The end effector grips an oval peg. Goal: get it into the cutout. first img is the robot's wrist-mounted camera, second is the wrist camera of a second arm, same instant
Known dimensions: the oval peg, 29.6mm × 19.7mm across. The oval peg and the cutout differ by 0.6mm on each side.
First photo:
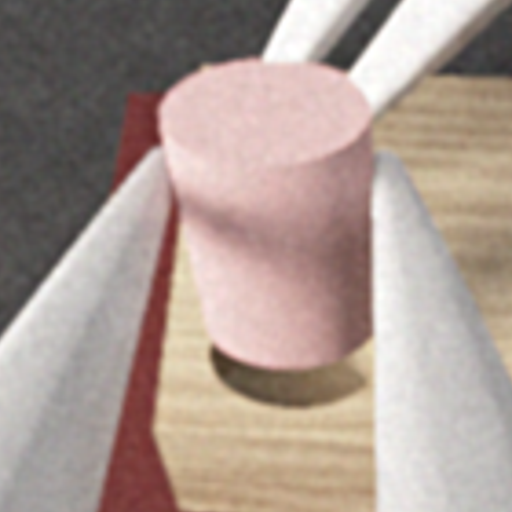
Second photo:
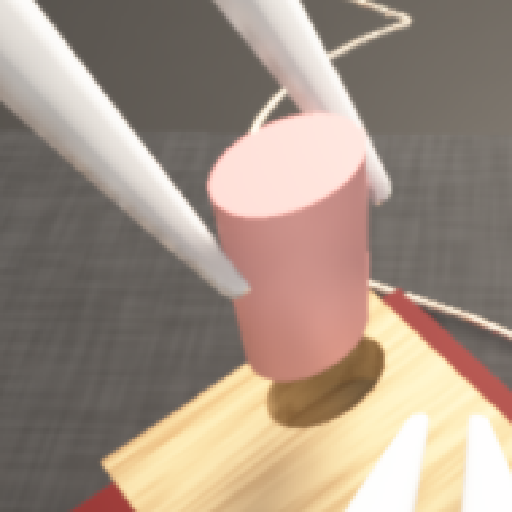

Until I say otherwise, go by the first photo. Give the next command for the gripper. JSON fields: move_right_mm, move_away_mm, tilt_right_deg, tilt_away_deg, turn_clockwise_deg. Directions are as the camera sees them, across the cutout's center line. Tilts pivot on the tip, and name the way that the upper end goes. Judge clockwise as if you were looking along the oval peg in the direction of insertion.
{"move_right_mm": -0.4, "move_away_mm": 1.1, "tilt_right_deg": 2, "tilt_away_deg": -7, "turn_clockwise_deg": 2}
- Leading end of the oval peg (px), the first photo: [292, 318]
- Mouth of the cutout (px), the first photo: [293, 356]
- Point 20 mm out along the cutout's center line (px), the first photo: [289, 308]
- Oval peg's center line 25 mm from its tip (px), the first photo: [281, 232]
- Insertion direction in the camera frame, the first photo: [0.00, 0.67, 0.75]
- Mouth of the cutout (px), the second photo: [326, 379]
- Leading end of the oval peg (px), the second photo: [309, 332]
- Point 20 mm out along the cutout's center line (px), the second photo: [312, 329]
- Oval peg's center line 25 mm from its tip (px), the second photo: [301, 263]
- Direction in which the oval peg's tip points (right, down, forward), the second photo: [-0.10, 0.59, 0.80]
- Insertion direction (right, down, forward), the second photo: [0.01, 0.63, 0.78]
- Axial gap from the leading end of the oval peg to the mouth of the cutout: 18 mm
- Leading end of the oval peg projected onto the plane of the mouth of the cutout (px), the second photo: [322, 378]
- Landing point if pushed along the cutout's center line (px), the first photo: [295, 362]
